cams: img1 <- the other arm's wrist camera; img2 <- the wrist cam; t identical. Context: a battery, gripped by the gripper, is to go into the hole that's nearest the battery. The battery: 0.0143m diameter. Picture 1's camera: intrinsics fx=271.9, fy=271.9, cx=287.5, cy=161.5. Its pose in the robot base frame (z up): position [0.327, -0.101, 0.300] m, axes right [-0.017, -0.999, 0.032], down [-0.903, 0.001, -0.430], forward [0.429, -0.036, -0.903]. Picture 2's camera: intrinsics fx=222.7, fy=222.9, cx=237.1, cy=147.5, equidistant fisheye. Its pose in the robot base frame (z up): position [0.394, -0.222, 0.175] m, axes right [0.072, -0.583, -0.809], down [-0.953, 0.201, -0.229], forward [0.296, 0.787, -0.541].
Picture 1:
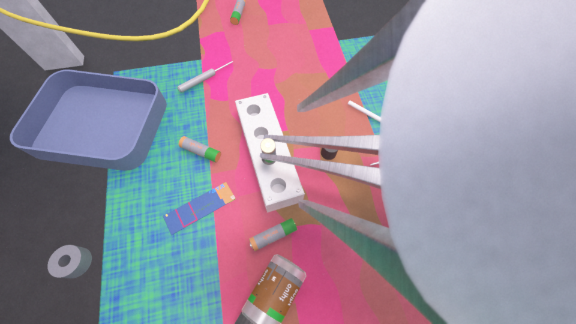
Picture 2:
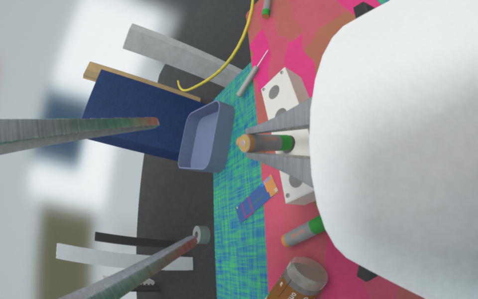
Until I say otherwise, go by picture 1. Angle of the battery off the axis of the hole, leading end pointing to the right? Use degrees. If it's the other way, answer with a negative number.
1

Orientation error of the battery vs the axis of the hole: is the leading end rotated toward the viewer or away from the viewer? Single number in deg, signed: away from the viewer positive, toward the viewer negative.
15

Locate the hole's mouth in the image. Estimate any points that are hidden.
(269, 158)

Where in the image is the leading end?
(269, 156)

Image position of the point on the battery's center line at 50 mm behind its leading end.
(267, 145)

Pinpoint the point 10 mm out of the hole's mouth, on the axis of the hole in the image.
(268, 153)

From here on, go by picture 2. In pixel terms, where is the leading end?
(286, 142)

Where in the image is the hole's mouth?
(288, 144)

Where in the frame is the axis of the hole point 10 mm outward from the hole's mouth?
(280, 141)

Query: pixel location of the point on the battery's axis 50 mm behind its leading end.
(243, 143)

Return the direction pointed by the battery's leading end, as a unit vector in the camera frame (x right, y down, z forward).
[0.80, -0.03, 0.59]

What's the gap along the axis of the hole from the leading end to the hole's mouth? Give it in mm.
2.7 mm

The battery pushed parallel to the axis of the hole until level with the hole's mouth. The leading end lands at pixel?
(288, 143)

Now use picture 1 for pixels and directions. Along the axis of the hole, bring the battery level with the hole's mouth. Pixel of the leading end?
(269, 157)
